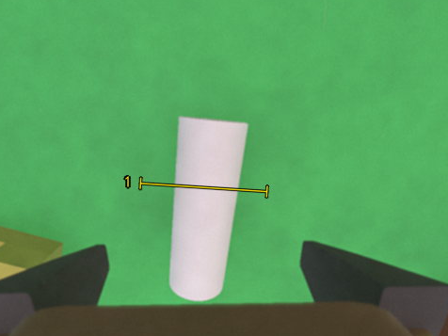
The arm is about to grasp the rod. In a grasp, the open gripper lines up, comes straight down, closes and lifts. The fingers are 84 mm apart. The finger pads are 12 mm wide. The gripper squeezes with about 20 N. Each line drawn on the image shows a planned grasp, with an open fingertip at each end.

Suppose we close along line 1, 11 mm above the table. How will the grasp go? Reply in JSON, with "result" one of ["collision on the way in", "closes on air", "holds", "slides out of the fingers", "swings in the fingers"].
{"result": "holds"}
